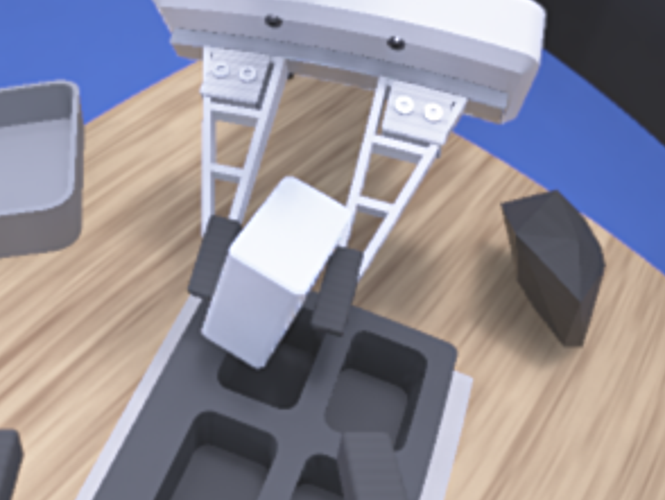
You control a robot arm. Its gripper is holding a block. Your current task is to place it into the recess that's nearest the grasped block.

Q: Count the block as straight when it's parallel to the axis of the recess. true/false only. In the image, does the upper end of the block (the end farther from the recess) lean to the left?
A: false
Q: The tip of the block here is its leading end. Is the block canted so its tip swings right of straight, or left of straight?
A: Left
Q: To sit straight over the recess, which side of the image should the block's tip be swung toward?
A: Right
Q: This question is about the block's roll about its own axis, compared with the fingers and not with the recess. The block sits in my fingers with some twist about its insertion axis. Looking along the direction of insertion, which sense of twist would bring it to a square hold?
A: Counterclockwise
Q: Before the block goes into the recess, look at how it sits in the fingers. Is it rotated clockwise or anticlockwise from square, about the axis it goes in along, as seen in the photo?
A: It's rotated clockwise from square.
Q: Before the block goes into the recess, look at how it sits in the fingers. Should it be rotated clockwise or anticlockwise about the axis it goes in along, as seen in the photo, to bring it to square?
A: It should be rotated anticlockwise.
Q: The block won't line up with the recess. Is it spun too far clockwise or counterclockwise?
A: It's spun 7° too far clockwise.
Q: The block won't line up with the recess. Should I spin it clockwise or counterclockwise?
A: Spin it 7° counterclockwise.
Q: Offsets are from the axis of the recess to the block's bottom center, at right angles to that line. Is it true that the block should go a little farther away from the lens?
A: No
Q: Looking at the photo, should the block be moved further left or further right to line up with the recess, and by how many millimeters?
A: Further right, 6.8 mm
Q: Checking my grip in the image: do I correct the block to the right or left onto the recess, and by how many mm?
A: Right, 6.8 mm
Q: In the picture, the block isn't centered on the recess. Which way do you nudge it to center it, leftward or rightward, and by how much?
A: Rightward, 6.8 mm
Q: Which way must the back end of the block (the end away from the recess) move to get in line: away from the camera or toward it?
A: Away from the camera
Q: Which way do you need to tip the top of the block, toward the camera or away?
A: away
